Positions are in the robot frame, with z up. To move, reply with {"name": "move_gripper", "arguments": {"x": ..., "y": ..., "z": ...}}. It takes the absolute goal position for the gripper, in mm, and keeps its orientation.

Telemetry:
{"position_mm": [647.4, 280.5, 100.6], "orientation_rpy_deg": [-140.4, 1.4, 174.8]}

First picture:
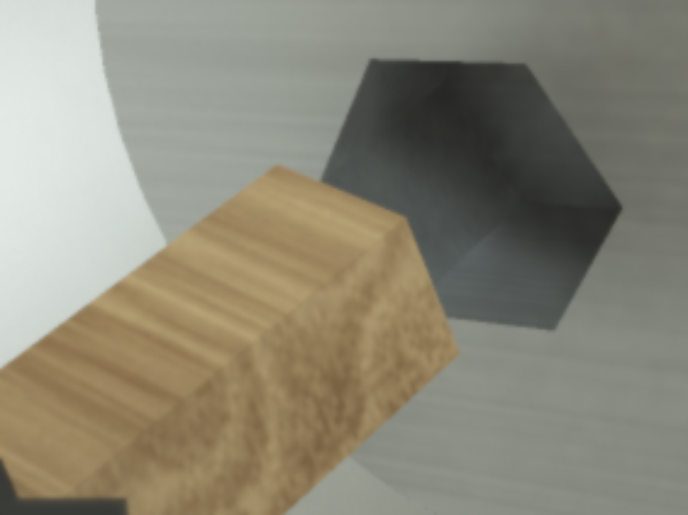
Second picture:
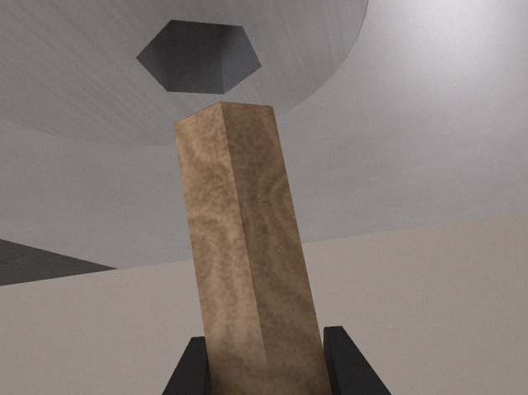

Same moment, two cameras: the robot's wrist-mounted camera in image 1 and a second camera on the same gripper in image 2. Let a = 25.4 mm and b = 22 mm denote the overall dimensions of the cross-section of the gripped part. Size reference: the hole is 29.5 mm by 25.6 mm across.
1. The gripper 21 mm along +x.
{"name": "move_gripper", "arguments": {"x": 668.4, "y": 280.5, "z": 100.6}}

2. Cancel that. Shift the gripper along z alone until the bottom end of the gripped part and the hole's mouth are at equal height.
{"name": "move_gripper", "arguments": {"x": 647.4, "y": 280.5, "z": 85.8}}
